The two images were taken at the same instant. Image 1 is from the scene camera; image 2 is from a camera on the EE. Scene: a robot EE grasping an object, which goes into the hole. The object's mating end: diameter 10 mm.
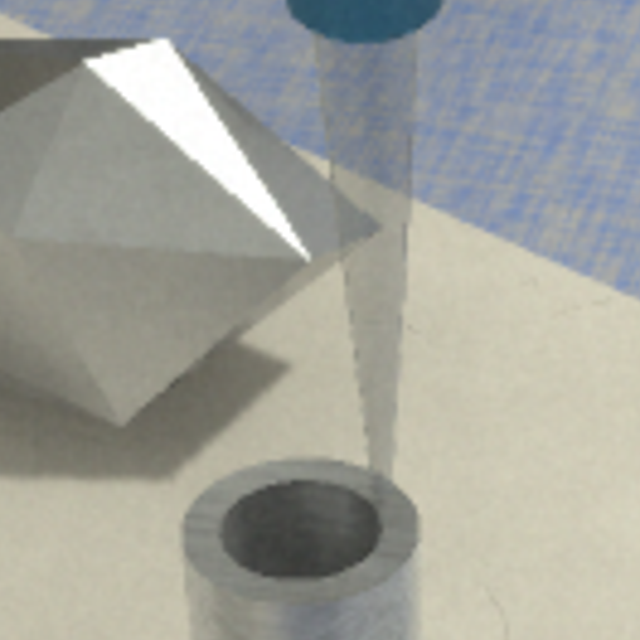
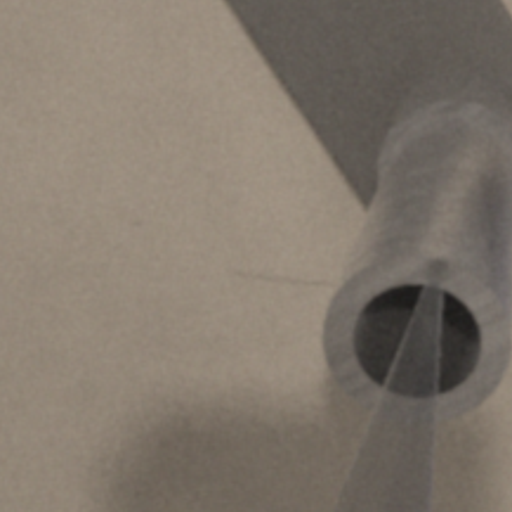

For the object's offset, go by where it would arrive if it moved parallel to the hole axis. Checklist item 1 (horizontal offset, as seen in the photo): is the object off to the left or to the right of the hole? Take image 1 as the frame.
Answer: Right
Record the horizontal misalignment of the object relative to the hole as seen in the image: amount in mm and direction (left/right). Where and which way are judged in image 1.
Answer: 8.2 mm right
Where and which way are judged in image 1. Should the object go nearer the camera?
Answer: Yes
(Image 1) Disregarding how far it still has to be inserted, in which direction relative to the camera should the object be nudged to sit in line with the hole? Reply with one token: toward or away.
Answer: toward
